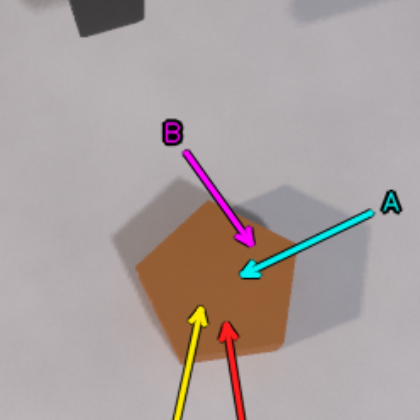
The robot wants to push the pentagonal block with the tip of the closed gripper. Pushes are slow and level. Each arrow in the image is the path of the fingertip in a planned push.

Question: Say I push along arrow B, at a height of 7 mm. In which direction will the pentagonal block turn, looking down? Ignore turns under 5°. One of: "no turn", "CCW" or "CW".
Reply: CW

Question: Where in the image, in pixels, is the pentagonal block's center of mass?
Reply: [219, 287]

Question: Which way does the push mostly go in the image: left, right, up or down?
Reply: down
